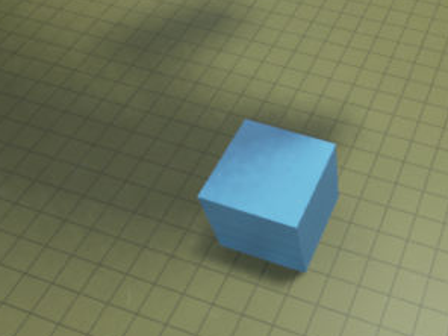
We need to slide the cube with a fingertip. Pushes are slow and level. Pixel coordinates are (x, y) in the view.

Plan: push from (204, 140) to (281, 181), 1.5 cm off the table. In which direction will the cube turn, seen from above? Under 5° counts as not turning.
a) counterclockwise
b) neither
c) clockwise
c
